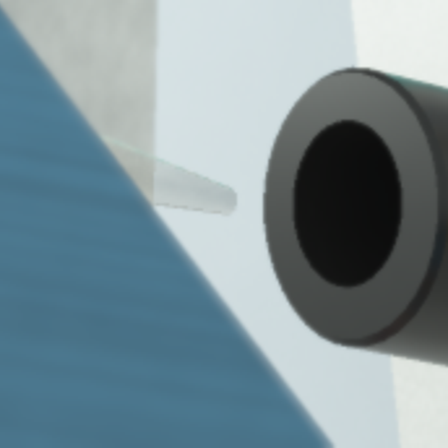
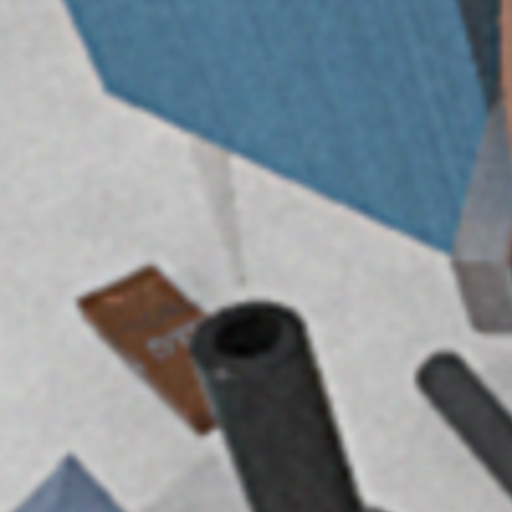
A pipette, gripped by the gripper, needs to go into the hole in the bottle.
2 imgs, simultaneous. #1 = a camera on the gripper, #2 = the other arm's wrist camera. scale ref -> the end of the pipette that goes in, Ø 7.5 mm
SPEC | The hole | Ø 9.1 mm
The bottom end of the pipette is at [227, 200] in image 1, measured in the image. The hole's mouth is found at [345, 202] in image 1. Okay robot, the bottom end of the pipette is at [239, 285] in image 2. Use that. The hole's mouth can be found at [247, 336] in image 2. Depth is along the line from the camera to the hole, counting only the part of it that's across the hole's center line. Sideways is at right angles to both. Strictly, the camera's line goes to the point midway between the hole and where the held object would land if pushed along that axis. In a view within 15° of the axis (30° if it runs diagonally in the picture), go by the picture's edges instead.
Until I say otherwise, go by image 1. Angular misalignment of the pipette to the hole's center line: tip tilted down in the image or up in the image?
Down
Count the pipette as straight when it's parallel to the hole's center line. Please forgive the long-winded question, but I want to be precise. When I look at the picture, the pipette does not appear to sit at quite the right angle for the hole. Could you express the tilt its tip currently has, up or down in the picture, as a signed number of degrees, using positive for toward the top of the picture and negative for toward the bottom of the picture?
-2°
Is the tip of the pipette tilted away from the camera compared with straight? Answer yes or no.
yes
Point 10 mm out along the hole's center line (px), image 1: [200, 170]
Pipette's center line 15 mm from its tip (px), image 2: [214, 177]
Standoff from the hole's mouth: 8.4 mm
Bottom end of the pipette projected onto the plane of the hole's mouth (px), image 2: [257, 337]
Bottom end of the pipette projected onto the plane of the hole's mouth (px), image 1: [349, 227]
